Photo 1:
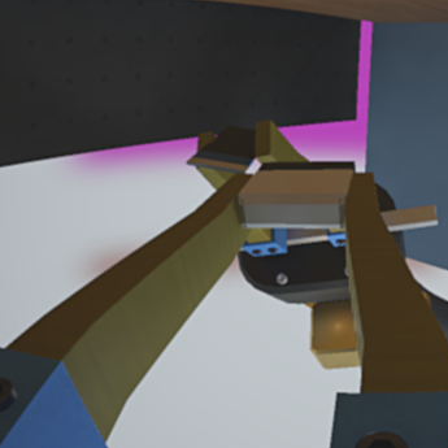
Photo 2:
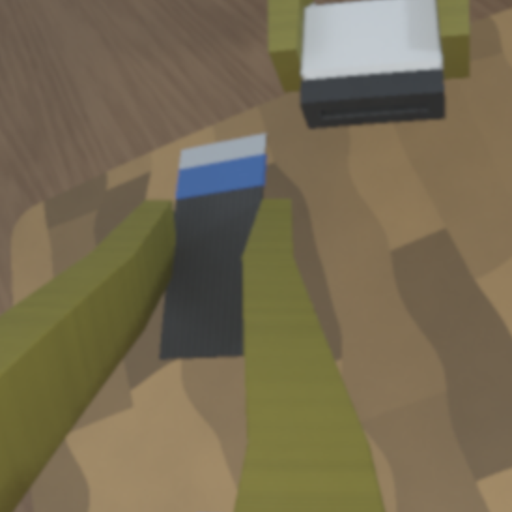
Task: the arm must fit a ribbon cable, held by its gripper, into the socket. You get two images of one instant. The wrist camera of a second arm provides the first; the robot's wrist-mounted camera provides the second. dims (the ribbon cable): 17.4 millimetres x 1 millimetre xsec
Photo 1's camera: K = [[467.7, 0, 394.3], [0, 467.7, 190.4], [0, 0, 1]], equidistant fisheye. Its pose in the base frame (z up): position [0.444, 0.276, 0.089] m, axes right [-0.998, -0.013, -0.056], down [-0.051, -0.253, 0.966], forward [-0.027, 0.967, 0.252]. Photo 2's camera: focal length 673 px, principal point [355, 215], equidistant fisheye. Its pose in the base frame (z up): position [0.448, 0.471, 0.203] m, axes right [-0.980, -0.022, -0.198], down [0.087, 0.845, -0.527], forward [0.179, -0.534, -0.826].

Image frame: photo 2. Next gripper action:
Turn the ribbon cable 11 degrees clockwise, as seen from its rear end. Shift the ribbon cable 26.2 mm right and 8.3 mm towards the camera. Then slide it straight in.
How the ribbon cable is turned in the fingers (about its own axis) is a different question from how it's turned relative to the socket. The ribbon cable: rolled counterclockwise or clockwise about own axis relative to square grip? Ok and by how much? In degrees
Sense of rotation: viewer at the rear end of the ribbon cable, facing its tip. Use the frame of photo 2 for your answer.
Counterclockwise, 19 degrees
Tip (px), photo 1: [214, 167]
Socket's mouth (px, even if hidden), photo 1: [309, 176]
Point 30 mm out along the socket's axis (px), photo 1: [324, 144]
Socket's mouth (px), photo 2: [374, 111]
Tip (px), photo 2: [223, 143]
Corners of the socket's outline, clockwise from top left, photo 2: [320, 112], [426, 103], [427, 110], [322, 118]
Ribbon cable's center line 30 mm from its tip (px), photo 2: [208, 304]
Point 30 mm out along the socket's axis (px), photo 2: [376, 275]
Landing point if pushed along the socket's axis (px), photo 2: [225, 130]
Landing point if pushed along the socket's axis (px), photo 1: [211, 171]
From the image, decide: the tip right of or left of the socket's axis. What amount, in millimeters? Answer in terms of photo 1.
Left, 27.4 mm
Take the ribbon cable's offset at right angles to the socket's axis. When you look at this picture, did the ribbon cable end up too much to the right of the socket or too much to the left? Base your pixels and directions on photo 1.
left
